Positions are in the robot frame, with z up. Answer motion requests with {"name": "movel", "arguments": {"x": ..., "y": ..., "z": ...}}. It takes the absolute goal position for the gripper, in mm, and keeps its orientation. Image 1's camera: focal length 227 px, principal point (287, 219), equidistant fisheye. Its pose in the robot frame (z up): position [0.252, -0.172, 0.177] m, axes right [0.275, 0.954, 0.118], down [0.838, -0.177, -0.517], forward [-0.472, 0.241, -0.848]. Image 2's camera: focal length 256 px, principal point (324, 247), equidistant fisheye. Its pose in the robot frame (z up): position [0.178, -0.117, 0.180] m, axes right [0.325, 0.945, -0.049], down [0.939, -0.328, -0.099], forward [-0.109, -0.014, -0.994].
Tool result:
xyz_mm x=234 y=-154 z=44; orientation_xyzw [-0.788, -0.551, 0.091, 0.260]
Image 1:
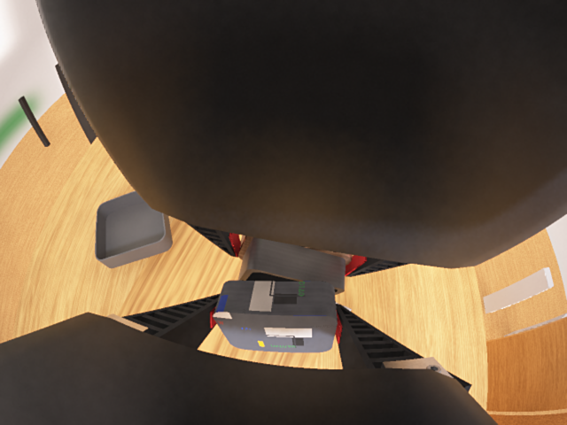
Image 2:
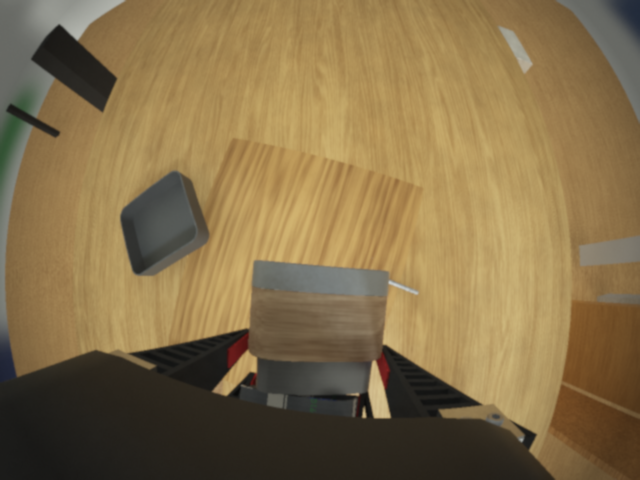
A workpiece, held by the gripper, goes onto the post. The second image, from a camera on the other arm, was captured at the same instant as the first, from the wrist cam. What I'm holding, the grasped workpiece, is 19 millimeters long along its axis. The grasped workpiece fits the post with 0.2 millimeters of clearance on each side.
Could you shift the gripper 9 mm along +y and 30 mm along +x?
{"name": "movel", "arguments": {"x": 264, "y": -145, "z": 44}}
